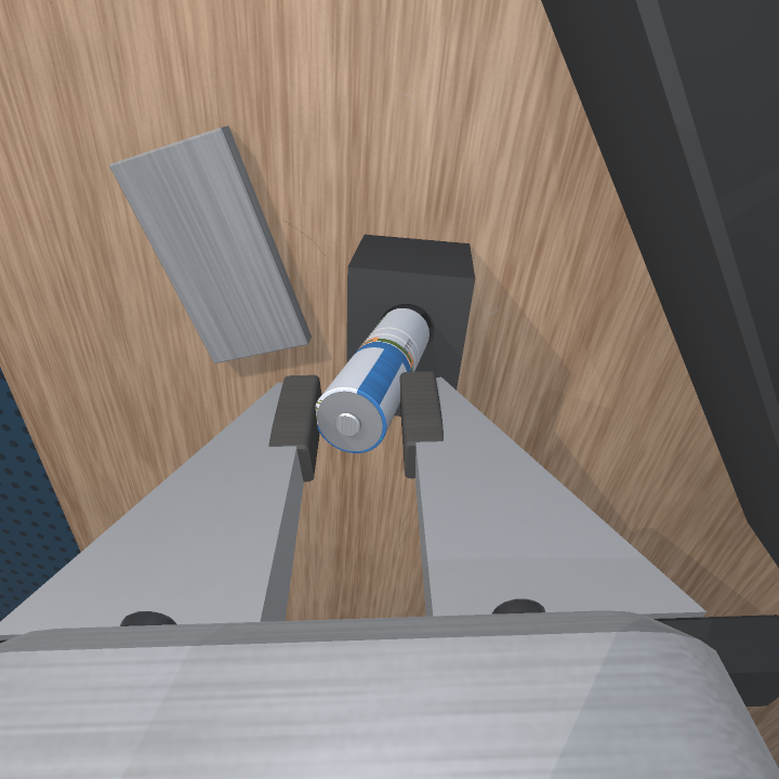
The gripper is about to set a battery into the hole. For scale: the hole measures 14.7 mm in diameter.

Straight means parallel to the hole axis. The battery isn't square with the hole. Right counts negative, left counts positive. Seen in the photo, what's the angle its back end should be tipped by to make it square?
-9°
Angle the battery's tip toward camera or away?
toward
